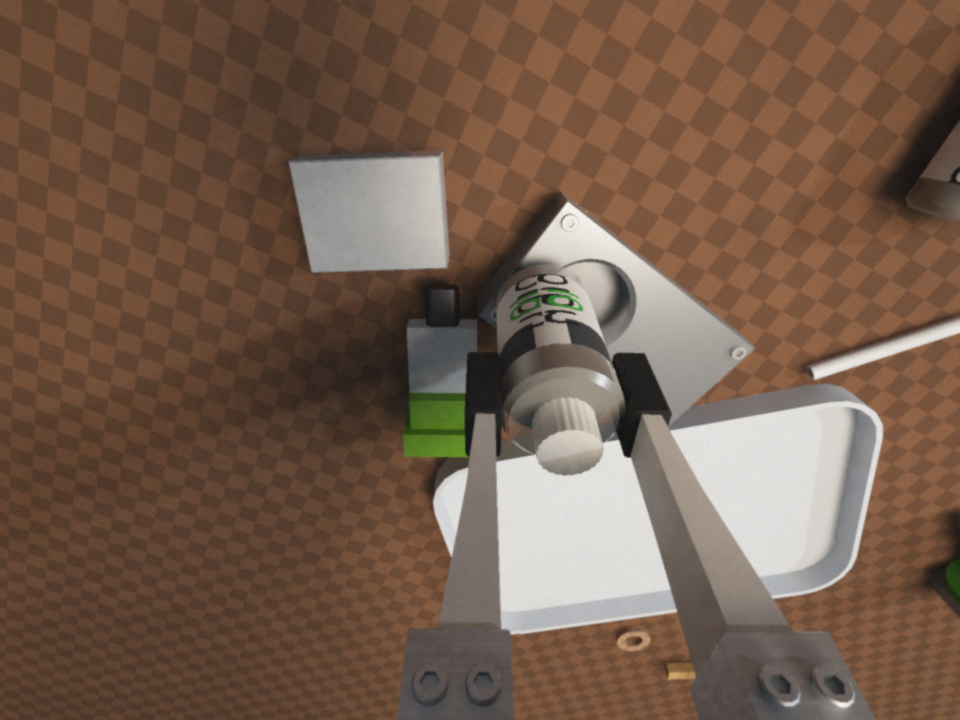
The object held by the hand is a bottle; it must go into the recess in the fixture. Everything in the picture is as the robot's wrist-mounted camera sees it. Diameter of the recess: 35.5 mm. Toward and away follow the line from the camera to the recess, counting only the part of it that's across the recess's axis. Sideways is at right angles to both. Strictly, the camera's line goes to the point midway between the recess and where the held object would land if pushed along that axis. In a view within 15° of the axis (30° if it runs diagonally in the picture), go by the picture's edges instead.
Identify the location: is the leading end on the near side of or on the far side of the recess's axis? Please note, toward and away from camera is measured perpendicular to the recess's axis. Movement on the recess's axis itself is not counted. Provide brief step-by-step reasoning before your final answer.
Leading end at x=541, y=303, recess at x=585, y=308
Gap along the axis ≈ 3.7 mm
Pushed straight in, it lands at x=540, y=299
Its miss has a component of 24.8 px to the near side
Scale that way ≈ 2.35 px/mm
Offset = 24.8 / 2.35 = 10.6 mm
Final answer: near side
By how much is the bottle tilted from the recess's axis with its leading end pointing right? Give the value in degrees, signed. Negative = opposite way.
4
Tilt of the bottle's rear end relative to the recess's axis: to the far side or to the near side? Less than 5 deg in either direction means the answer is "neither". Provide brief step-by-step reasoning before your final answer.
Leading end at x=541, y=303
50 mm back along its center line: x=557, y=388
If it were straight, that would be at x=561, y=369
The difference has a component of 17.8 px to the far side
At about 2.89 px/mm, that's 17.8 / 2.89 = 6.2 mm
Its rear end leans asin(6.2 / 50) = 7° that way, so its leading end points to the near side
Final answer: far side
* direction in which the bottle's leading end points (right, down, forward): [0.01, -0.60, 0.80]
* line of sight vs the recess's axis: 26 deg
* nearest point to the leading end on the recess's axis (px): x=587, y=311
